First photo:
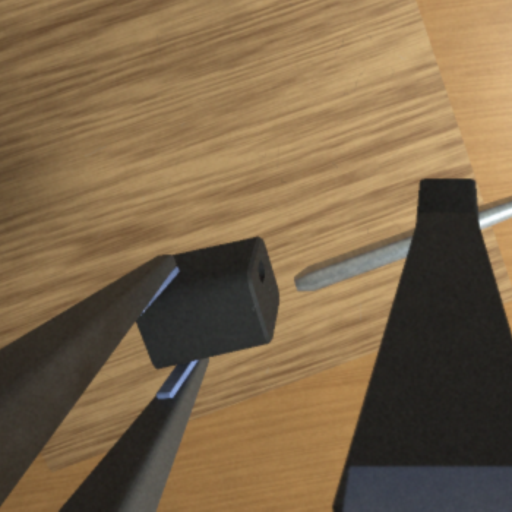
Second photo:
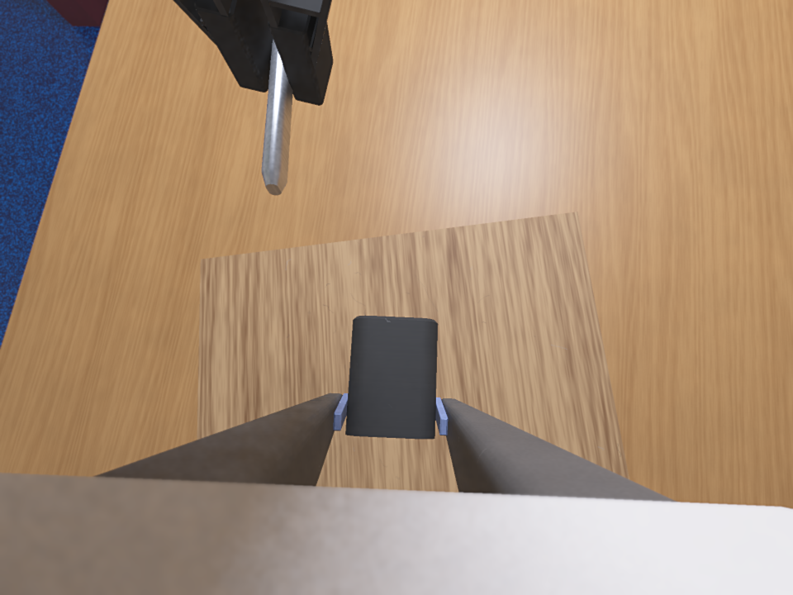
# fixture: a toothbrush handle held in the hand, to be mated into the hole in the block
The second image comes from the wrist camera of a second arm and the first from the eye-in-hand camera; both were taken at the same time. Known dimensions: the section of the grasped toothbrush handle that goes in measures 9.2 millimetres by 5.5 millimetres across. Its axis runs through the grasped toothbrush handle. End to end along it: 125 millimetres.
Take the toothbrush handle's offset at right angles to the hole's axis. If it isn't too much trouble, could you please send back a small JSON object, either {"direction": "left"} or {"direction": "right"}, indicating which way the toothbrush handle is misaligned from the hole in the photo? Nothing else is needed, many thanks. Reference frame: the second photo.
{"direction": "left"}
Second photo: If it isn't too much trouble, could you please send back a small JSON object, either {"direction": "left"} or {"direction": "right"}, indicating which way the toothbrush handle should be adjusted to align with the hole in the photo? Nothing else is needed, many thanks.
{"direction": "right"}
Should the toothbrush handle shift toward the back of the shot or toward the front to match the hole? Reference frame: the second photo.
Toward the back
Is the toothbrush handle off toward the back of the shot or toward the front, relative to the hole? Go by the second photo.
Toward the front
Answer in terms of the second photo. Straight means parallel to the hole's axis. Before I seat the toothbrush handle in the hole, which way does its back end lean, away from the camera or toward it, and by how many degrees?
Away from the camera, by 8 degrees.
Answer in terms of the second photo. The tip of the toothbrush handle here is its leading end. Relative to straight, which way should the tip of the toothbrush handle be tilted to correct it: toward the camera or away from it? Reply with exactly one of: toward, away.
away
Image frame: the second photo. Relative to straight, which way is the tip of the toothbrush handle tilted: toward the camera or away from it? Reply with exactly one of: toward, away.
toward
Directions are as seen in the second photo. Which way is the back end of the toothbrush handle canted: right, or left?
It's canted left.
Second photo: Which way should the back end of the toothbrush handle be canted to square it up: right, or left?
It should be canted right.
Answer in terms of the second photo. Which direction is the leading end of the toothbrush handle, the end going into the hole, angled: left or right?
right
